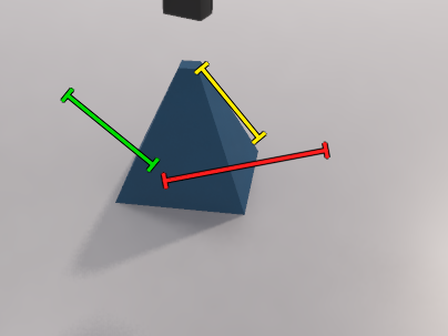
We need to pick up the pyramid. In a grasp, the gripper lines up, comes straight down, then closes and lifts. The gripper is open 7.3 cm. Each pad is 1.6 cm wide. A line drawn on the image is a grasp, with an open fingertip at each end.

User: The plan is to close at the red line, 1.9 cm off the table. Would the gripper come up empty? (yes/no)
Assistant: yes
